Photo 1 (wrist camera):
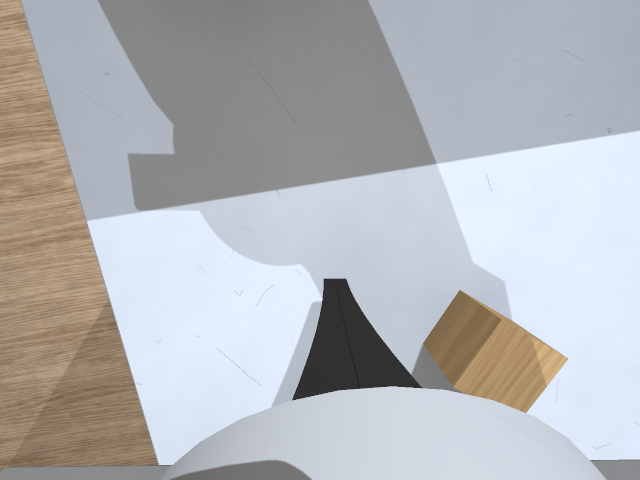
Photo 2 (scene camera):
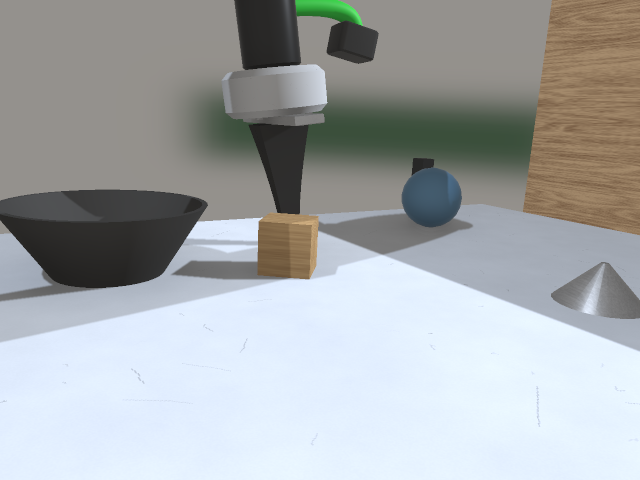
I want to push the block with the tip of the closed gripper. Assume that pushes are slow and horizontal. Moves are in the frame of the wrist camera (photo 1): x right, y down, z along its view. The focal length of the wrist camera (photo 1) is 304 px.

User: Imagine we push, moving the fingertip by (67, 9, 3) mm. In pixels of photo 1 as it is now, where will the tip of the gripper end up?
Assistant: (471, 307)

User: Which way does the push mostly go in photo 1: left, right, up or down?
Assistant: right

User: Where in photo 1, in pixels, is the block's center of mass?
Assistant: (486, 350)

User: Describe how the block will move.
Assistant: It slides, and turns clockwise by about 20° (seen from above).
